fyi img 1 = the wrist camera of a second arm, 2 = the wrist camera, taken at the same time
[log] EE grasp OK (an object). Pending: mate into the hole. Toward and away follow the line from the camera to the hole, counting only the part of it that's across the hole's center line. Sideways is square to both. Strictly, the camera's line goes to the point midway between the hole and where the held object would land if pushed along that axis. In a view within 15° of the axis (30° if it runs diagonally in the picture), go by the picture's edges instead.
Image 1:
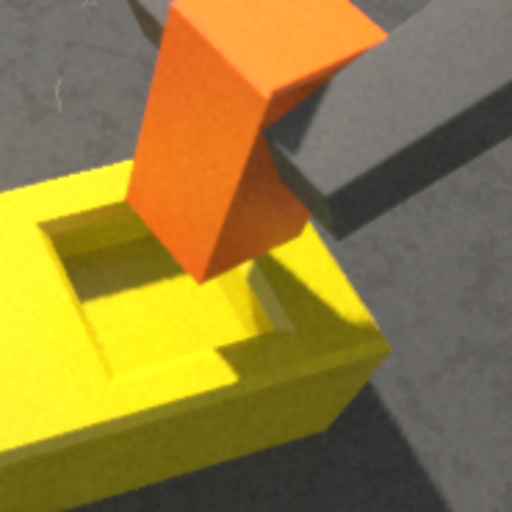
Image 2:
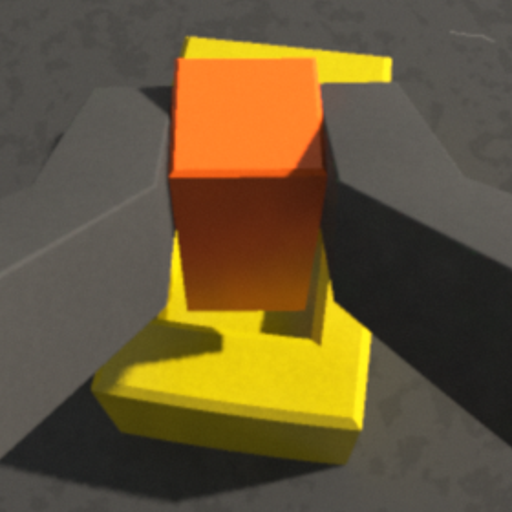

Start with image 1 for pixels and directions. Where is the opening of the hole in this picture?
(161, 275)
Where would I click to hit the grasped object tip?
(210, 219)
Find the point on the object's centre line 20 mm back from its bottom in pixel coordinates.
(248, 114)
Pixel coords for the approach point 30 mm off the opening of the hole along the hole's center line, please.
(218, 131)
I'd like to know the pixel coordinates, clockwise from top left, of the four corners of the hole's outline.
(49, 229), (200, 189), (279, 323), (117, 370)
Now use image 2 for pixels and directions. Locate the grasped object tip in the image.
(244, 261)
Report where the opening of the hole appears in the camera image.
(245, 256)
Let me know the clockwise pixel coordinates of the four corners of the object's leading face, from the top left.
(192, 217), (294, 215), (300, 308), (191, 309)
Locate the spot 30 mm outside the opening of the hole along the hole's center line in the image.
(237, 148)
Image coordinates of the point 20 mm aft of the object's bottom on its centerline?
(245, 185)
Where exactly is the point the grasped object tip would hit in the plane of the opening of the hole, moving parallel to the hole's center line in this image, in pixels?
(246, 288)
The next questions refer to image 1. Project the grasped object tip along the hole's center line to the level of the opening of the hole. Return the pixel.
(193, 259)
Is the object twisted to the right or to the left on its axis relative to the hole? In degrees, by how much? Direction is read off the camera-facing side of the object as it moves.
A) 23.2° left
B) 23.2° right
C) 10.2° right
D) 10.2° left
C
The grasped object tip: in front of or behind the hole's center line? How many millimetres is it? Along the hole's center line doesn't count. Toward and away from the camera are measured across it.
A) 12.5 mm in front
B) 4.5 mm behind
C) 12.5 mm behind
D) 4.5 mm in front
B
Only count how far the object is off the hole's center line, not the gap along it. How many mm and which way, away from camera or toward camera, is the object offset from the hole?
4.5 mm away from the camera.
